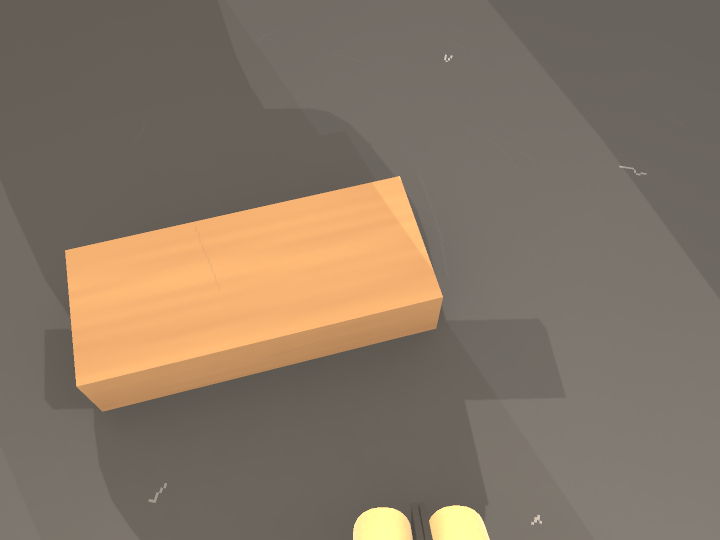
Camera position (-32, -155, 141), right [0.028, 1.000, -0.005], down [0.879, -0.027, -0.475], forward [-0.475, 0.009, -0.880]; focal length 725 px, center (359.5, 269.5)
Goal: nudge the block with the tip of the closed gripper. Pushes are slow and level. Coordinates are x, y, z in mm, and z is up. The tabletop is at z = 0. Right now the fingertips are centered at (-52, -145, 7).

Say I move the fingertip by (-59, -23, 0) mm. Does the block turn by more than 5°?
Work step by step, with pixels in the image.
The push goes from (418, 526) to (291, 244).
In the image, it goes mostly up.
The center of mass is at (255, 290).
The push's line passes right of the center of mass.
Pushing up, right of the center of mass, turns it counterclockwise.
Answer: Yes
